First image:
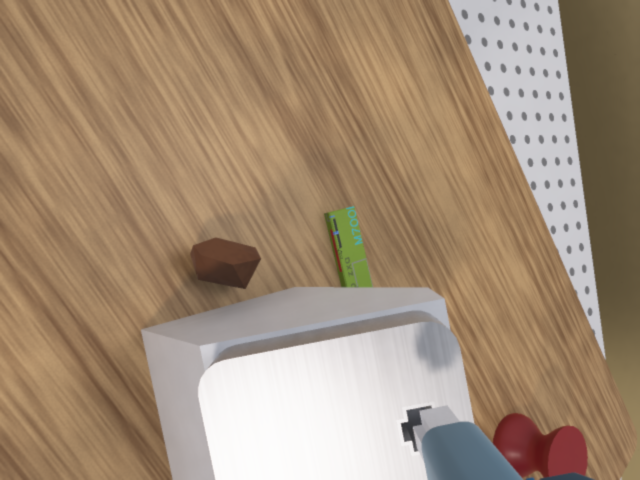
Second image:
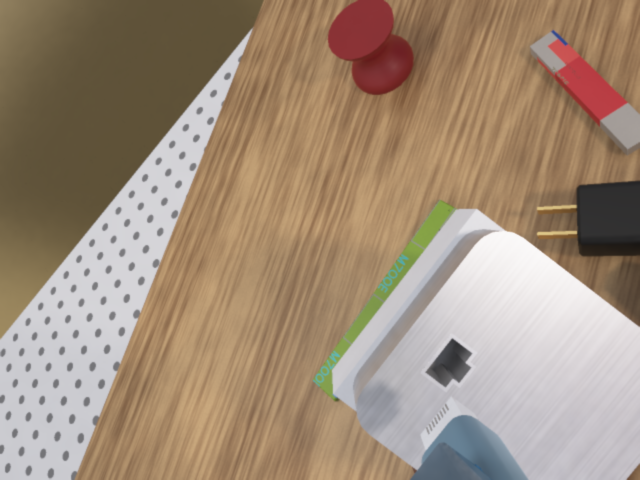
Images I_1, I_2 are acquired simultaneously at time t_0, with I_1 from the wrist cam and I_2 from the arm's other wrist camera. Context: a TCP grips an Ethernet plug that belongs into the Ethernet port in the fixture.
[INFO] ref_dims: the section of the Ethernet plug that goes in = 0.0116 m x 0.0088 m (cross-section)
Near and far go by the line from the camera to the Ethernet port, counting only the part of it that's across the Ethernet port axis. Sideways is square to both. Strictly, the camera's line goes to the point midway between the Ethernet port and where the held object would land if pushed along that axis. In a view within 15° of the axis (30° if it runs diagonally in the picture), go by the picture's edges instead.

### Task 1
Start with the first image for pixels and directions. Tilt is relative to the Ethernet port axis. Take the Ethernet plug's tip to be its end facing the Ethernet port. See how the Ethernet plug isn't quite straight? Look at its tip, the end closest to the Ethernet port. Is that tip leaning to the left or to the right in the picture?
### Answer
Left
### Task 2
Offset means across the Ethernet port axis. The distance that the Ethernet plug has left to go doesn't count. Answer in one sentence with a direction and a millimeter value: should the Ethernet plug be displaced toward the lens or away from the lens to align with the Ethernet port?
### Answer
It should be displaced 8.8 mm away from the lens.
